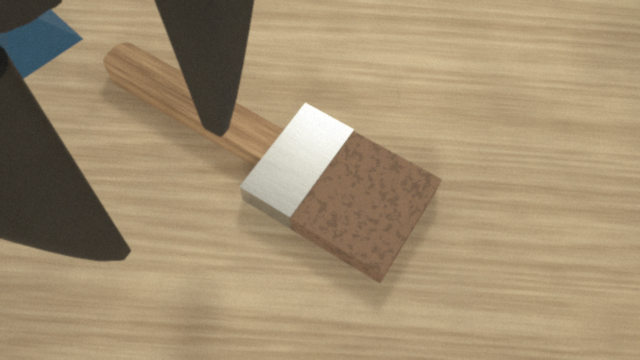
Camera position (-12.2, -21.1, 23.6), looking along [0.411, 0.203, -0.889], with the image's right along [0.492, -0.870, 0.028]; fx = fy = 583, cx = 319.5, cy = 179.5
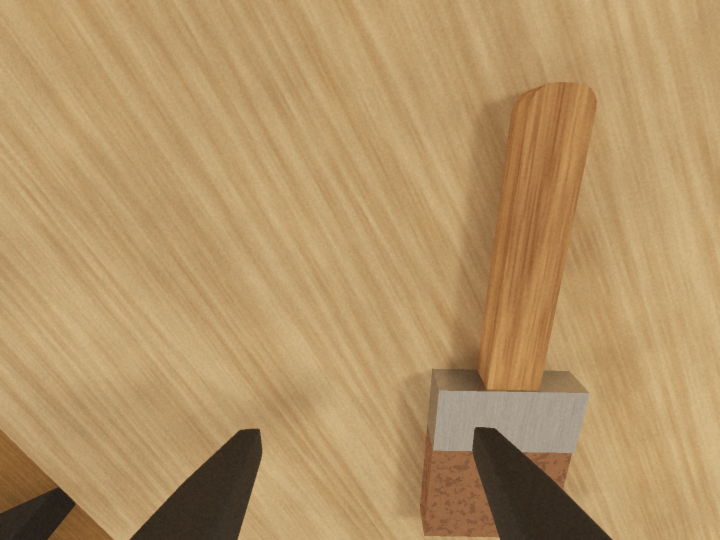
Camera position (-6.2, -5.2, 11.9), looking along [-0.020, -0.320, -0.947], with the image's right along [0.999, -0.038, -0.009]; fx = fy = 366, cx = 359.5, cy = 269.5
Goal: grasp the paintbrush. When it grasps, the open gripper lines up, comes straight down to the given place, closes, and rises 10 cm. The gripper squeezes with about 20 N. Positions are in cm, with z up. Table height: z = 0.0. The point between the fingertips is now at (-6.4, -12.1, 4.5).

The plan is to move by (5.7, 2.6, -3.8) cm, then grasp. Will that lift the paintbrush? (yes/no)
yes

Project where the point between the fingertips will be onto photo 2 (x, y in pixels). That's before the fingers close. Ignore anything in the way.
(539, 282)
